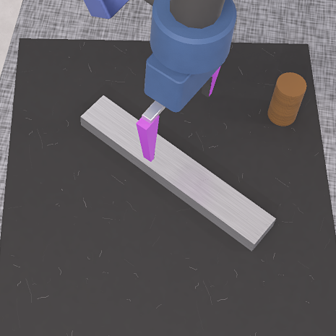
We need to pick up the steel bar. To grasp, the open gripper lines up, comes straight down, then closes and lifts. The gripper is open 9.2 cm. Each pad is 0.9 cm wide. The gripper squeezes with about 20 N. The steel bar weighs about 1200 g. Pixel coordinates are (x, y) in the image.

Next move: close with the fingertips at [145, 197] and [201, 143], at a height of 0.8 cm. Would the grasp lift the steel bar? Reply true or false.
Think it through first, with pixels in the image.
Way in: clear.
The fingers overlap it by 0.9 cm from their tips.
Width at the pads: 3.8 cm
Once gripped, the pads press on it head-on.
Weight: about 1200 g
Center of mass: [174, 169], 0.1 cm horizontally from the middle of where it's gripped
The pads can hold that.
Answer: true
